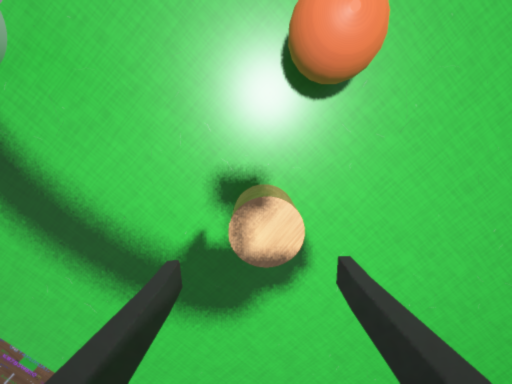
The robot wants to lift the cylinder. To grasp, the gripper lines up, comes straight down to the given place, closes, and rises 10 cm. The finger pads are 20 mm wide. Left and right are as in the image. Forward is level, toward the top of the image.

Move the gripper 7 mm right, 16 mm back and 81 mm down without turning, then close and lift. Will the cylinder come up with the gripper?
Yes
